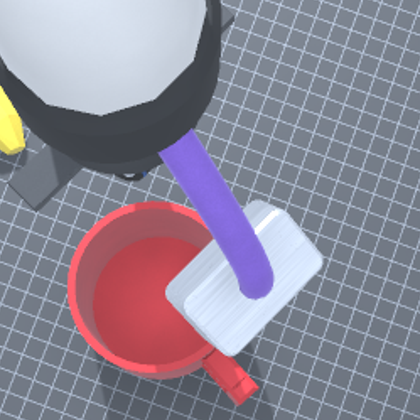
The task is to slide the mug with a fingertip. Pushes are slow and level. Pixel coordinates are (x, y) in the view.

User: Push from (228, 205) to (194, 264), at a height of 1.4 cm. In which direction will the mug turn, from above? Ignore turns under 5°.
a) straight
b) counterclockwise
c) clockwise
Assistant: a
